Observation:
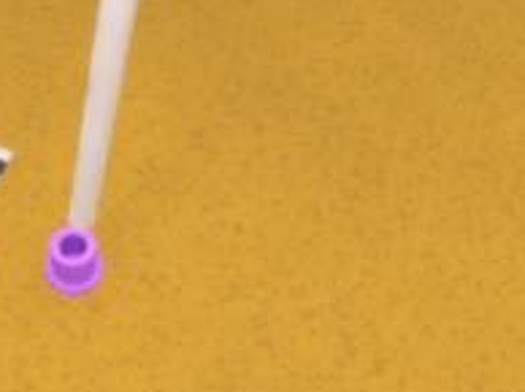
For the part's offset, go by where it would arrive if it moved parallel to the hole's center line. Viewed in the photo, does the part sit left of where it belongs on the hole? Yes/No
No
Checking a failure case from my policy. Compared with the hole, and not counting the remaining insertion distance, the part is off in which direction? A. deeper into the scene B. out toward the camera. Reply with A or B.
B
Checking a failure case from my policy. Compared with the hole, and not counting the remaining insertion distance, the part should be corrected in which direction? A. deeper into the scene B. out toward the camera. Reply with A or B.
A
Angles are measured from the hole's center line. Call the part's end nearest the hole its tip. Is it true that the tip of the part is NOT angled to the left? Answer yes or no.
no
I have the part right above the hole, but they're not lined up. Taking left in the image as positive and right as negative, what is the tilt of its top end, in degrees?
-6°
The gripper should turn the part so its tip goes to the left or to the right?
So the tip goes to the right.
